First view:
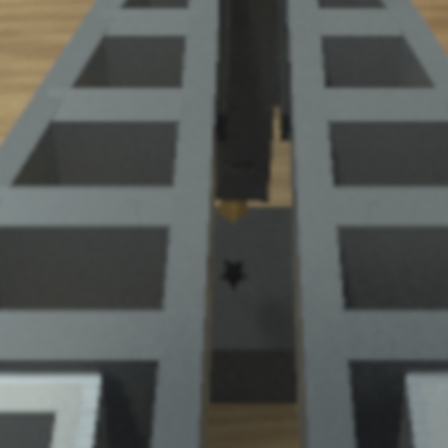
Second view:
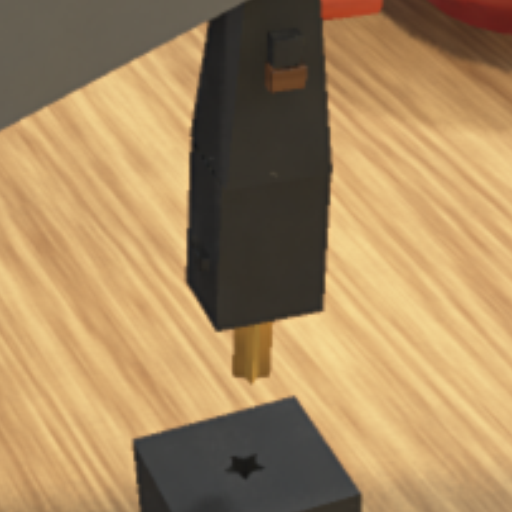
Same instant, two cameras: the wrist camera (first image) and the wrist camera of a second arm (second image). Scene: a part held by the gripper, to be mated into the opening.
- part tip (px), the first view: x=232, y=211
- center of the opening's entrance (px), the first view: x=233, y=273
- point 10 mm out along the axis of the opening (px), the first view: x=233, y=227
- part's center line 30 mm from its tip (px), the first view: x=244, y=40
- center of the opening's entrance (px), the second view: x=244, y=465
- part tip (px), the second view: x=250, y=373
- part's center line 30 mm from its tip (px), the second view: x=262, y=104
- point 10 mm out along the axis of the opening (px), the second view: x=238, y=386
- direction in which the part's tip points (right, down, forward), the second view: [-0.07, 0.78, 0.63]
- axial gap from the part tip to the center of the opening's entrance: 11.2 mm
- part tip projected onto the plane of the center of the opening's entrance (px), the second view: x=256, y=462
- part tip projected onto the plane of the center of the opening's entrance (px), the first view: x=233, y=262

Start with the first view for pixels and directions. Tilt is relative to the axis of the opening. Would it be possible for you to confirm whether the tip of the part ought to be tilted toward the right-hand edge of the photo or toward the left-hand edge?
It ought to be tilted toward the right-hand edge.

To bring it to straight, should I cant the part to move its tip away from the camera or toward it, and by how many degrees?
Tip away from the camera, 4°

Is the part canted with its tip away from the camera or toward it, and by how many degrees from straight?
Tip toward the camera, 4°

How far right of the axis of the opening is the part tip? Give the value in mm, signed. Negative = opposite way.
0.0

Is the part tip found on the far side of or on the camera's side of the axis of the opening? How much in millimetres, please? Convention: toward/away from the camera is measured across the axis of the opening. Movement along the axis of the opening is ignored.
far side, 1.4 mm

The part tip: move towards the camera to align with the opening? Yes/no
yes

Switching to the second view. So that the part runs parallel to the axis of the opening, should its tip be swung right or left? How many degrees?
right, 5°
